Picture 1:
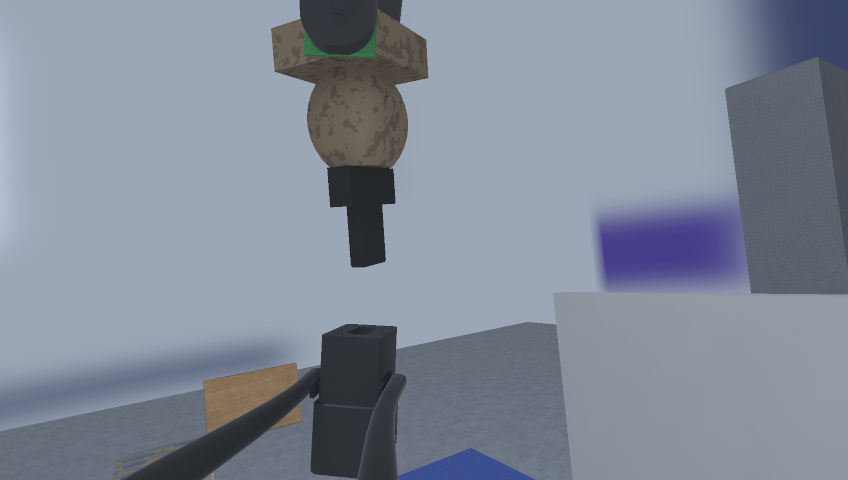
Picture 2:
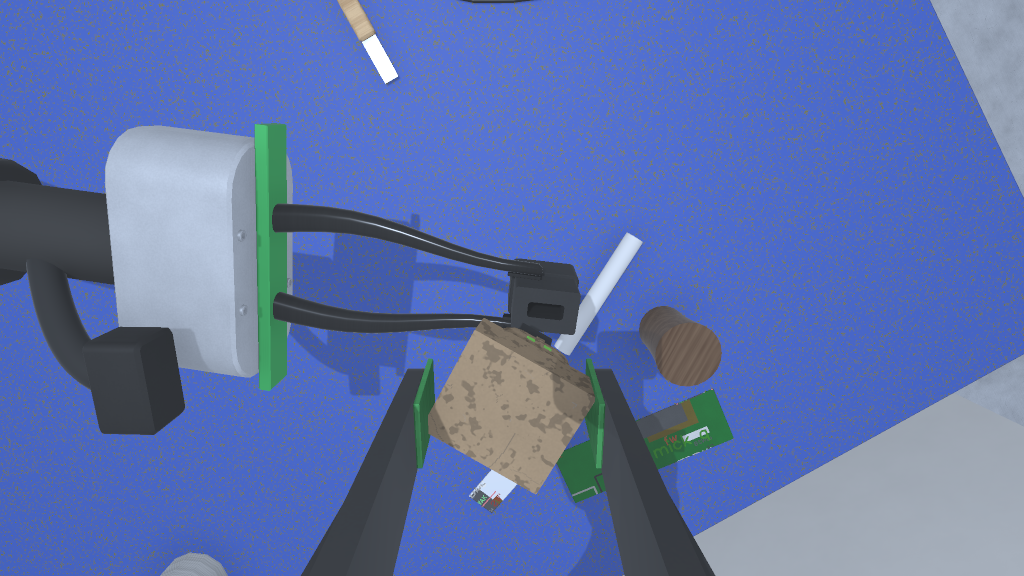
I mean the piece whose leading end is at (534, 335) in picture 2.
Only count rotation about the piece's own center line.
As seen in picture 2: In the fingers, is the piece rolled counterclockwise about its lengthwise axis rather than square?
No

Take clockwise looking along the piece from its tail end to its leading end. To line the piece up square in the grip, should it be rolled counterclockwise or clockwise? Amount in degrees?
28.2° counterclockwise
